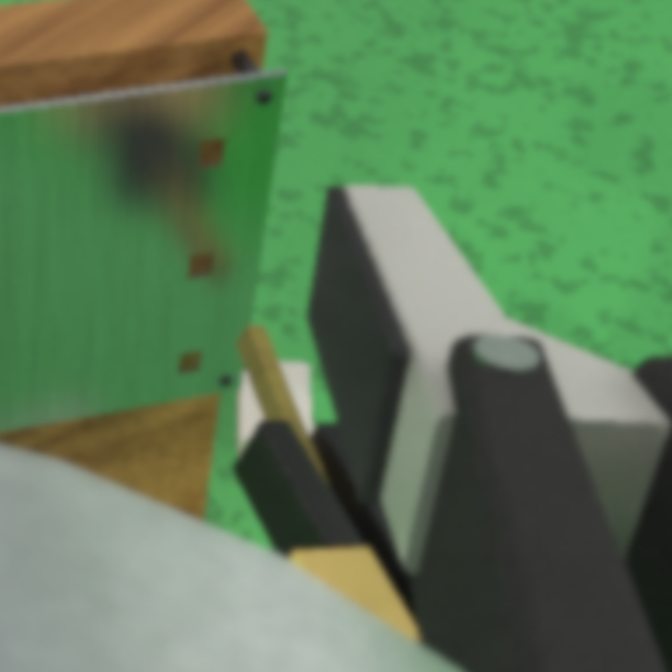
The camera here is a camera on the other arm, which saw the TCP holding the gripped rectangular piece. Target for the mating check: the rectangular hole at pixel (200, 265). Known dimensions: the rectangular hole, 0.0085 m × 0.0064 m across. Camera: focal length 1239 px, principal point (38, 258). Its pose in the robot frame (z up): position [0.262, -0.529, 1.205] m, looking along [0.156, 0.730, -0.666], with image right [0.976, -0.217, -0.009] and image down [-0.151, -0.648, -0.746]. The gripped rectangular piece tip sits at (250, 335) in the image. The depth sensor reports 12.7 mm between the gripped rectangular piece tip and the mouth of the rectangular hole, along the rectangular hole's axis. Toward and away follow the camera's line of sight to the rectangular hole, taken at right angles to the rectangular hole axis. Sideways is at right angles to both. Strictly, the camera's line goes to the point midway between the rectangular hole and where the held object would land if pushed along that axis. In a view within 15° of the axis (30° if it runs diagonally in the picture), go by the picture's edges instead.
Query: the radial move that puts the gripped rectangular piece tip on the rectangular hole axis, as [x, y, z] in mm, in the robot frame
[-11.4, 0.0, 16.5]
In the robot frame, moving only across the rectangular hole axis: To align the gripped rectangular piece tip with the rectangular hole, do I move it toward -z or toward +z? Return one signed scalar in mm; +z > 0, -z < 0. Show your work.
Move to the right ≈ -4.0 mm, along [0.92, 0.00, 0.40]
Move away from the viewer ≈ -19.7 mm, along [0.40, 0.00, -0.92]
z: -4.0 × 0.4 + -19.7 × -0.92 = 16.5 mm
Answer: 16.5
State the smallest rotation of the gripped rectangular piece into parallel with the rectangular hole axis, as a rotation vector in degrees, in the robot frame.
[0, 0, 4]
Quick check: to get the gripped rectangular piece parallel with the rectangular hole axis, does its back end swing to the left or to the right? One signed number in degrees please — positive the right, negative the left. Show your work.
Tip at (250, 335)
20 mm back along its center line: (271, 390)
If it were straight, that would be at (277, 389)
The difference has a component of 5.4 px to the left
At about 3.92 px/mm, that's 5.4 / 3.92 = 1.4 mm
Its back end leans asin(1.4 / 20) = 4° that way, so its tip points to the right
Answer: 4
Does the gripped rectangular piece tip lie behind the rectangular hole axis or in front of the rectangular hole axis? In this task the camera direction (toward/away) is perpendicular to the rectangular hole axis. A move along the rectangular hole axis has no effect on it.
Behind
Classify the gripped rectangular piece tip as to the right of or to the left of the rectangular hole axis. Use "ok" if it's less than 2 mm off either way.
Right
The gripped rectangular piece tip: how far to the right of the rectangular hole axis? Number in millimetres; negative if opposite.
4.0
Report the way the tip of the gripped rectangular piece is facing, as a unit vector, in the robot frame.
[0.07, 1.00, 0.00]
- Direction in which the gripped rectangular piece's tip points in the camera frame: [-0.15, -0.66, 0.74]
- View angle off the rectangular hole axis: 46 deg
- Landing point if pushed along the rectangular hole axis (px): (234, 303)
